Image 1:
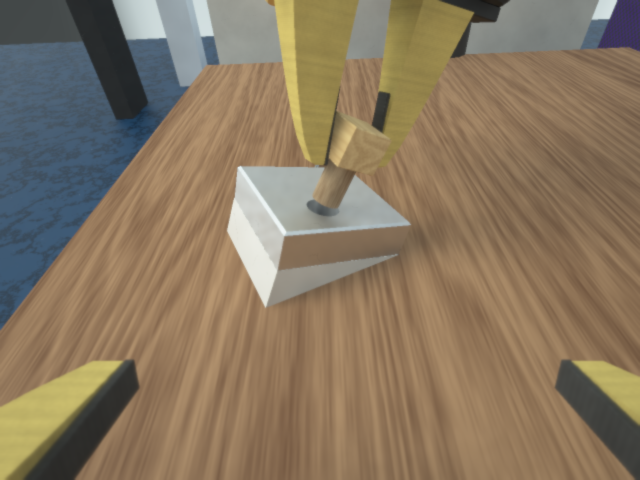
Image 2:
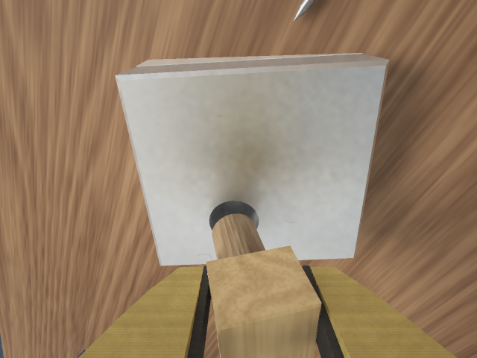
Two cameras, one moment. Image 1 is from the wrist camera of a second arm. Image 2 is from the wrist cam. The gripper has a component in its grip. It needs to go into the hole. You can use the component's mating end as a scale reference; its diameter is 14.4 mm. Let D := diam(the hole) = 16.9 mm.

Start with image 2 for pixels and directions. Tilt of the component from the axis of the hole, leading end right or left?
left
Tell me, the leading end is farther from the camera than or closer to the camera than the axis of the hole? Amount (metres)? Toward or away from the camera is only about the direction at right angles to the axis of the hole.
farther, 0.0008 m
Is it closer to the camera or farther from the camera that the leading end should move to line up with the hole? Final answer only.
closer
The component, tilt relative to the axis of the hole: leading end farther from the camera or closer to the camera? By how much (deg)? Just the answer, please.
closer, 1°
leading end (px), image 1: (325, 200)
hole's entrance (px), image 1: (323, 207)
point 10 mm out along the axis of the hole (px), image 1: (327, 189)
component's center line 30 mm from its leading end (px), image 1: (352, 144)
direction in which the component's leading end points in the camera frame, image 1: [-0.41, 0.79, 0.45]
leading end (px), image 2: (233, 231)
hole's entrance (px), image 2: (234, 221)
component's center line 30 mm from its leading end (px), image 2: (258, 309)
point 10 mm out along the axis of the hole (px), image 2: (233, 241)
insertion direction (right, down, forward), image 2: [0.00, -0.46, 0.89]
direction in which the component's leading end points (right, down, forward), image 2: [-0.21, -0.46, 0.86]
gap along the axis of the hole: 0.0044 m
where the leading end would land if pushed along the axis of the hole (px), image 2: (233, 223)
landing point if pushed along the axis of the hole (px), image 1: (323, 208)
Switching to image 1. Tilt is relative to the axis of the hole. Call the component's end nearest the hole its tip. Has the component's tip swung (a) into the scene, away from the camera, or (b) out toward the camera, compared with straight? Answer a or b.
b
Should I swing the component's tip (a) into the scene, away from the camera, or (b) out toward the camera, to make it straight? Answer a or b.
a
